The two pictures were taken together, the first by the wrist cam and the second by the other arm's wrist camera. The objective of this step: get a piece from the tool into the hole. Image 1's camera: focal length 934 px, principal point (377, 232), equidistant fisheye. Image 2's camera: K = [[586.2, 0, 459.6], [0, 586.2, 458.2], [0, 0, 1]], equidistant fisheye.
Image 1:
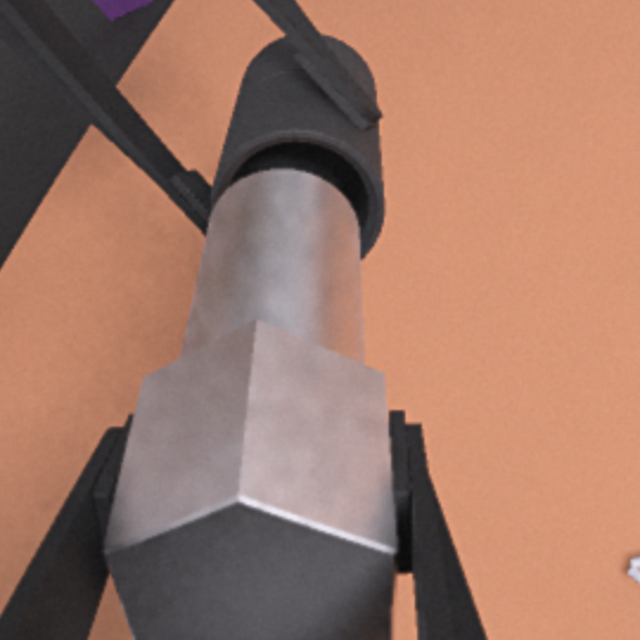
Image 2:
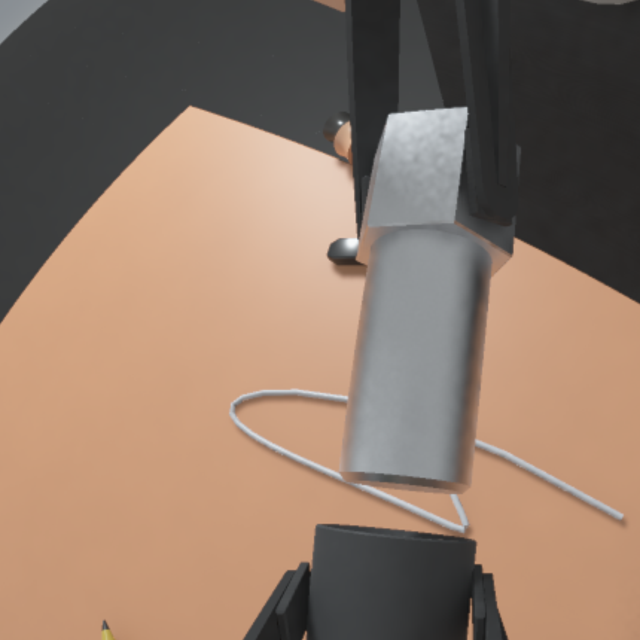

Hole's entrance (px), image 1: (297, 211)
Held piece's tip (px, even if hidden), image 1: (284, 232)
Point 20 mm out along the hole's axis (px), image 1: (292, 260)
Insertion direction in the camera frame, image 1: [-0.03, -0.51, 0.86]
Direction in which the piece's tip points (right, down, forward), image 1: [-0.04, -0.52, 0.86]
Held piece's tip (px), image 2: (403, 487)
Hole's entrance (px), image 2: (396, 532)
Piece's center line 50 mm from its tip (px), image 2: (427, 284)
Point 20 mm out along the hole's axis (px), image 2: (405, 447)
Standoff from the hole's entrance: 11 mm
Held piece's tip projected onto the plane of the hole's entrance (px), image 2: (399, 533)
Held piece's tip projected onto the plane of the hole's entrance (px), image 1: (286, 207)
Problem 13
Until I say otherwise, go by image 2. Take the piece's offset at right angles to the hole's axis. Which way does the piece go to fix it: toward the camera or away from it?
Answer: Away from the camera, 2 mm.
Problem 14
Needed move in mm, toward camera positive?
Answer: -2 mm
